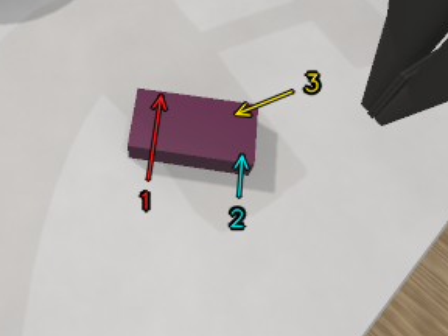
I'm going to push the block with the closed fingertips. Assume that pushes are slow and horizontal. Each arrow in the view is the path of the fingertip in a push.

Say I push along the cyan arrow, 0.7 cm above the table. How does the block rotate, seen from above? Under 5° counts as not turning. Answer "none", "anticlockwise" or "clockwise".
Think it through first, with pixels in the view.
The push goes from (239, 196) to (242, 155).
In the view, it goes mostly up.
The center of mass is at (192, 131).
The push's line passes right of the center of mass.
Pushing up, right of the center of mass, turns it counterclockwise.
Answer: anticlockwise
